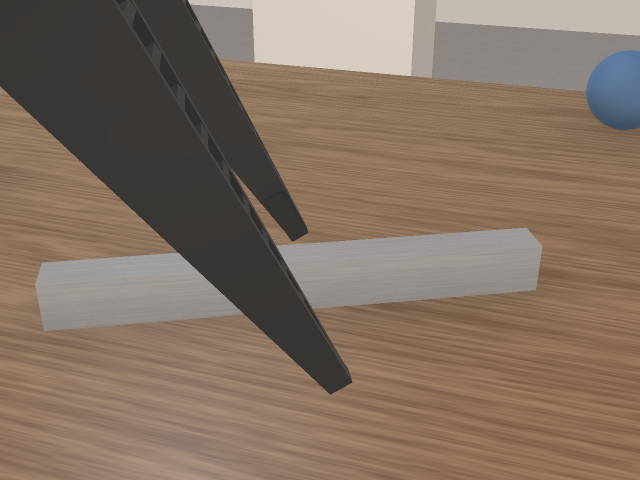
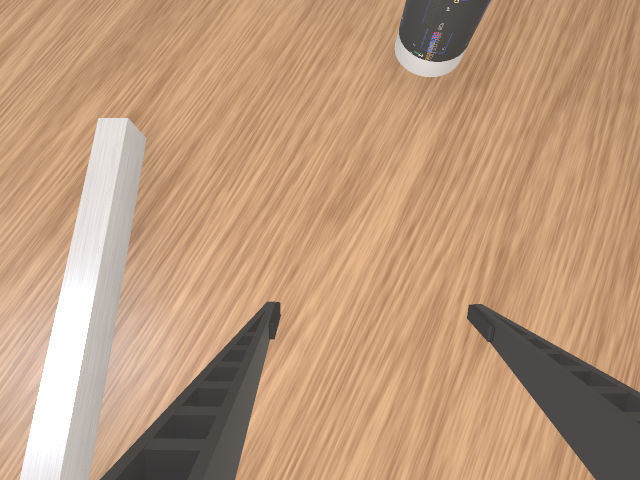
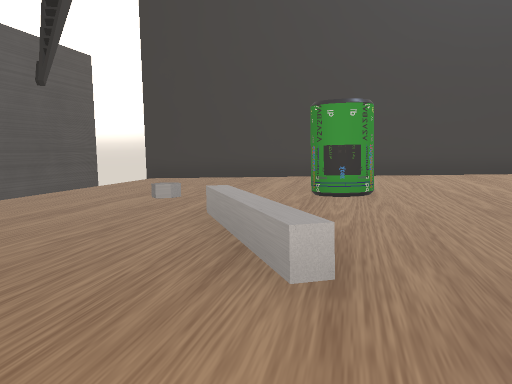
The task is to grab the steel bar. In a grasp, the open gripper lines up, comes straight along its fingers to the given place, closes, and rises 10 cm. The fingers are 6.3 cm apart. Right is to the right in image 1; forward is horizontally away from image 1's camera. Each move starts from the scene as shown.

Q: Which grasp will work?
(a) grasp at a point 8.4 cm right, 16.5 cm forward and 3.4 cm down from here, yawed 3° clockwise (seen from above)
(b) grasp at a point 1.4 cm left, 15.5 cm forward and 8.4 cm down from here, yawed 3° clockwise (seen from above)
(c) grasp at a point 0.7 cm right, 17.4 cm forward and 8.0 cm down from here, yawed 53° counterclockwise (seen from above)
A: (b)

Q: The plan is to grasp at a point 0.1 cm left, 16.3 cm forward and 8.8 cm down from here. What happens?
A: It's held firmly, and lifts cleanly.

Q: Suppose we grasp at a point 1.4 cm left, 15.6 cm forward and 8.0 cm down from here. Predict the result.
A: It's held firmly, and lifts cleanly.

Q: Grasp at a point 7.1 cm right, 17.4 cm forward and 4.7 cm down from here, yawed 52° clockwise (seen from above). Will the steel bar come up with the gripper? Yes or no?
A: No
